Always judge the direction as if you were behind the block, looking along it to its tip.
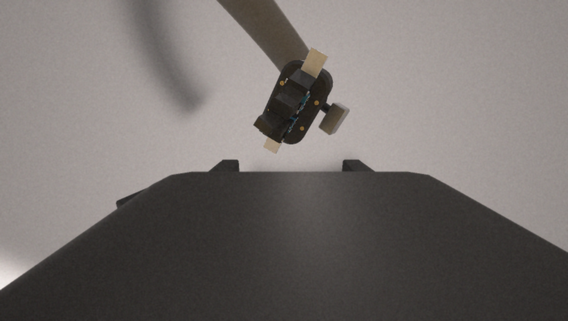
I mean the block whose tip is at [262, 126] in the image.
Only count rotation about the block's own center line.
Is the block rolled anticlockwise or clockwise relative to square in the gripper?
anticlockwise
